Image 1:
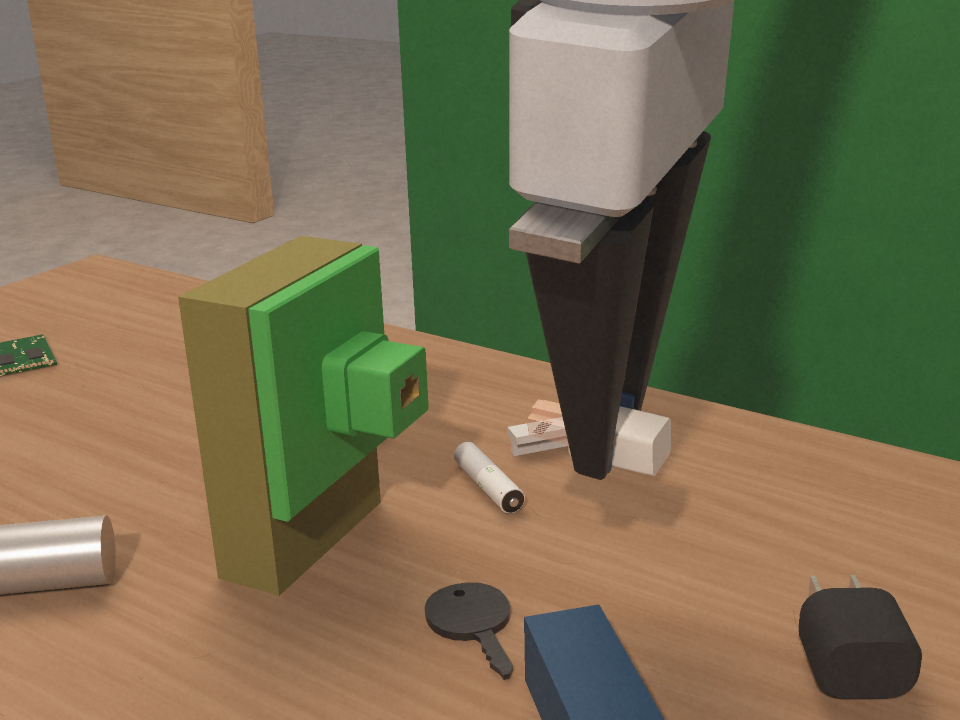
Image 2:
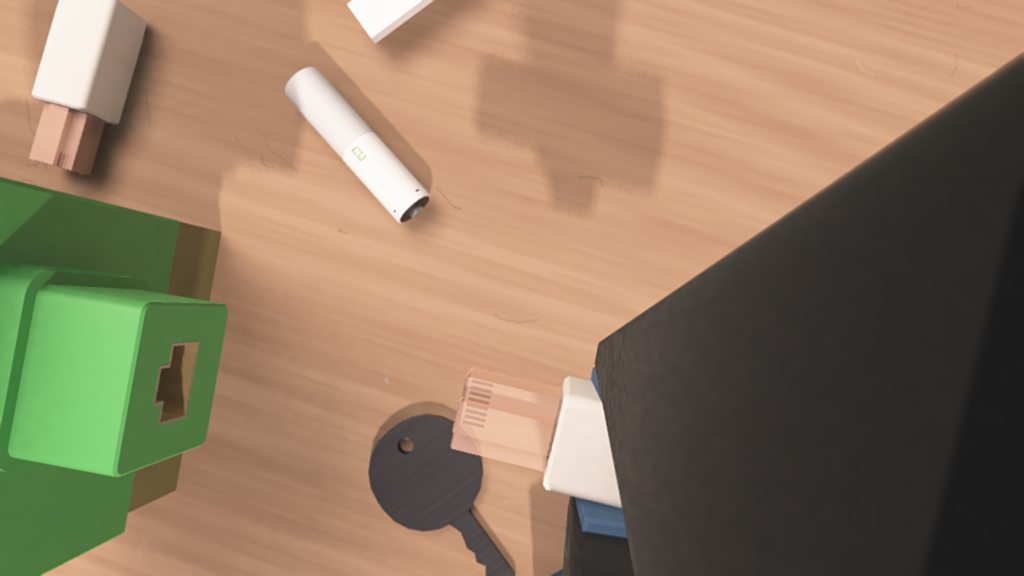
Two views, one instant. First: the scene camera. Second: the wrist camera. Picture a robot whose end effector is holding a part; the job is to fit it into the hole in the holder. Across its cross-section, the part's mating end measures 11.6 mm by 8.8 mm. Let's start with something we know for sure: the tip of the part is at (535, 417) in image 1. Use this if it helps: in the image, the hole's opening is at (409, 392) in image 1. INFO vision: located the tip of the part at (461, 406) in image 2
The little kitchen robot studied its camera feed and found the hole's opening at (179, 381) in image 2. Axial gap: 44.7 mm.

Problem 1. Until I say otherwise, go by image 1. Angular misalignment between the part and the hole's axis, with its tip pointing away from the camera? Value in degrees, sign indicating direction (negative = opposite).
3.2

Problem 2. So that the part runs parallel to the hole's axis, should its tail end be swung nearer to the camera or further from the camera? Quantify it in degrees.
3.2° further

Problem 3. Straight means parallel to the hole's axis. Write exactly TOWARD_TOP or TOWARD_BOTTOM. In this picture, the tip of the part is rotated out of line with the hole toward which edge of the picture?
TOWARD_TOP

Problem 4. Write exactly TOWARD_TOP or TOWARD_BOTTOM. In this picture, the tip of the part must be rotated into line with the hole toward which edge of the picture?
TOWARD_BOTTOM

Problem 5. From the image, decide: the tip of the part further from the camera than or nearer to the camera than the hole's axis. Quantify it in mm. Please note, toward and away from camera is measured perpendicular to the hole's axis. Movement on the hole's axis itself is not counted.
4.2 mm further

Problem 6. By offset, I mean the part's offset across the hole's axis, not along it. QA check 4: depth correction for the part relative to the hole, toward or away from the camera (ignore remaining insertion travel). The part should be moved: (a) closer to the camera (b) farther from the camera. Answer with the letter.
a

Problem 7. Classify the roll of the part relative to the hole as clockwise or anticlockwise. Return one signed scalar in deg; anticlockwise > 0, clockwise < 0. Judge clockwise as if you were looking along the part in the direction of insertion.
8.1

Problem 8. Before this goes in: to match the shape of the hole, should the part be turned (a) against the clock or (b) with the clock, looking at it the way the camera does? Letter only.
b
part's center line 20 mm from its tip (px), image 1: (591, 430)
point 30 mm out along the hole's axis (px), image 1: (490, 407)
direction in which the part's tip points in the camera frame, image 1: [-0.86, -0.19, 0.47]
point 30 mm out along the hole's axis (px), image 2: (362, 414)
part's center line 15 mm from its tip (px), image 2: (554, 429)
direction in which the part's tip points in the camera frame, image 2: [-0.97, -0.23, 0.06]
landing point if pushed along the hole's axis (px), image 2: (191, 358)
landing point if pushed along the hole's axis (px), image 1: (415, 394)

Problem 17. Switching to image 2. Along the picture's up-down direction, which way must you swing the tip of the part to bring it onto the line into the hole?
Downward

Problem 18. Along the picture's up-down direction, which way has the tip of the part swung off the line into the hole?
Upward

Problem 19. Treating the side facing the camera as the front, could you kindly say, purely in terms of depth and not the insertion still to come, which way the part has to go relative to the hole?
Toward the front

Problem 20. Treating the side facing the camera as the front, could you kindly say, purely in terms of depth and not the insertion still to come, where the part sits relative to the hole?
Behind it
